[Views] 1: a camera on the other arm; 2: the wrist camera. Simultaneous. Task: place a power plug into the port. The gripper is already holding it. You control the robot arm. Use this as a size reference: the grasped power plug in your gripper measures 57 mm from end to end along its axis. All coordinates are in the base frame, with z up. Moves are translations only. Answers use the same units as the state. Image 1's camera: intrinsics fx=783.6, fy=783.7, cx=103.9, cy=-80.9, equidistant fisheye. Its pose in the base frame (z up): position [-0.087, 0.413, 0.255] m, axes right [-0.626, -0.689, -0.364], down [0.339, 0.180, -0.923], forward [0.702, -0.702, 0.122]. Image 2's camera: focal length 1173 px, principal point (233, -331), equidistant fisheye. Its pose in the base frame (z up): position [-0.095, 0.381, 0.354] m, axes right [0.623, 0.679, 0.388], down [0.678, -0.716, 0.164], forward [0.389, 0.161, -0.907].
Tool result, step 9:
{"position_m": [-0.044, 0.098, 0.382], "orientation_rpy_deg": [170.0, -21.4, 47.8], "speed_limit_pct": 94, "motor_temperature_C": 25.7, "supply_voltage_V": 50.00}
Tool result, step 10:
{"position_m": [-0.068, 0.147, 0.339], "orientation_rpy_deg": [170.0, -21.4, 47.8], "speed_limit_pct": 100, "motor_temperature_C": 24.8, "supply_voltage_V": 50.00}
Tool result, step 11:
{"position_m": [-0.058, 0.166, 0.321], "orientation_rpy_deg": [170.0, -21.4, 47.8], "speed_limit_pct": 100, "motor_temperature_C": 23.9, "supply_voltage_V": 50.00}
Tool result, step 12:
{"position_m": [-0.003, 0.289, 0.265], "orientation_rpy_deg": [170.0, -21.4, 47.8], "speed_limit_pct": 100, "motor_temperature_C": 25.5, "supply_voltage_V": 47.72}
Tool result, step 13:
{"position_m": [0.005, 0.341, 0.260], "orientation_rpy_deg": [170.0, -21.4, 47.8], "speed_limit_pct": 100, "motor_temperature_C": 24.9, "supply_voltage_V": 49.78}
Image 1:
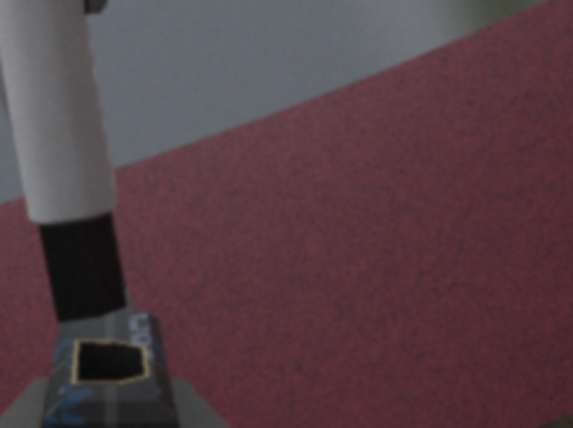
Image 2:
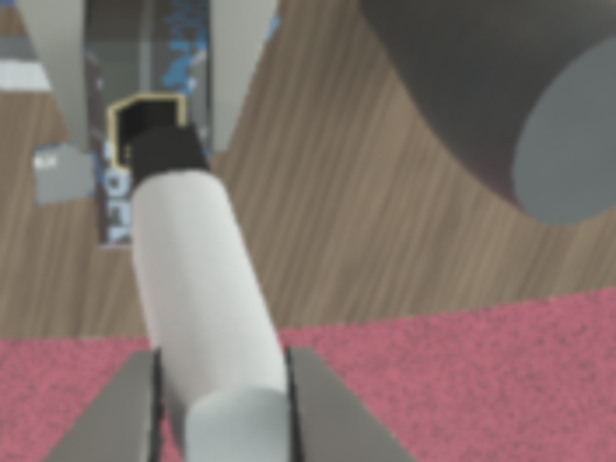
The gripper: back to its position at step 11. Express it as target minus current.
[-0.063, -0.175, 0.061]
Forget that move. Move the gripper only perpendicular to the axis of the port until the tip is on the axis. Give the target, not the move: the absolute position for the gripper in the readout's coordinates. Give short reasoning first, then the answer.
Now at [0.005, 0.341, 0.260]
Move by [0.000, -0.003, -0.001]
x: 0.005 + 0.000 = 0.005
y: 0.341 - 0.003 = 0.338
z: 0.260 - 0.001 = 0.259
=> [0.005, 0.338, 0.259]
